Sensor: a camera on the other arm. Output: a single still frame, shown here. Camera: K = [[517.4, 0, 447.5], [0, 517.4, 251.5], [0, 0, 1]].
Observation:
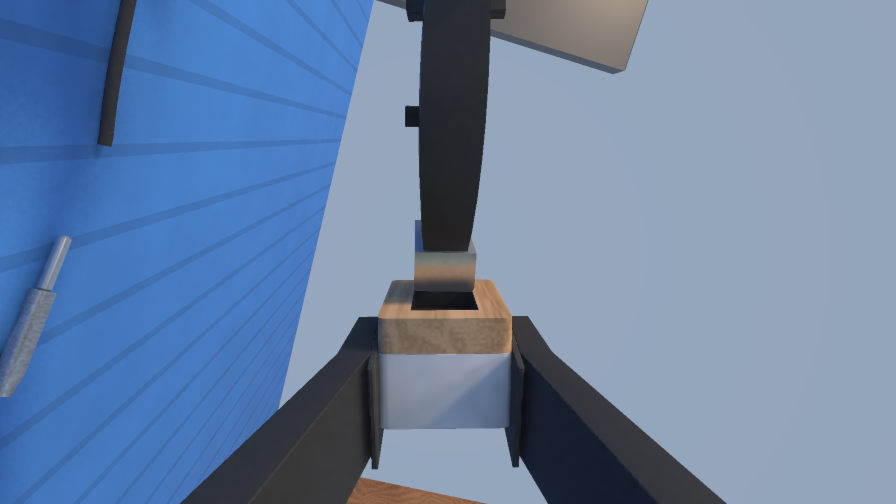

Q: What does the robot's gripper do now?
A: Swing the gripped object's tail end 2° to the left and 11° away from the viewer, pivoting on its tip. Twist it 2° clockwise, as seen from its tail end. Shift the gripped object 0.6 mm to the right and 4.5 mm toward the viewer. Then slide it straight in.

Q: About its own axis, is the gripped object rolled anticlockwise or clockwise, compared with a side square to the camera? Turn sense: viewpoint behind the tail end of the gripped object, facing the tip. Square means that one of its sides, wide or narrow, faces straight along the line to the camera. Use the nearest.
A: anticlockwise
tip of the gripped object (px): (441, 271)
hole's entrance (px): (443, 296)
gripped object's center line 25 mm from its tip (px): (445, 172)
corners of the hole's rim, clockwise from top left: (415, 284), (470, 284), (478, 310), (410, 310)
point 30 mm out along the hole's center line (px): (443, 171)
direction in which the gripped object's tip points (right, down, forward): [-0.05, 0.94, 0.33]
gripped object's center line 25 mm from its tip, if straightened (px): (441, 170)
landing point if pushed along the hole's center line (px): (441, 292)
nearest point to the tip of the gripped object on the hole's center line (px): (443, 274)
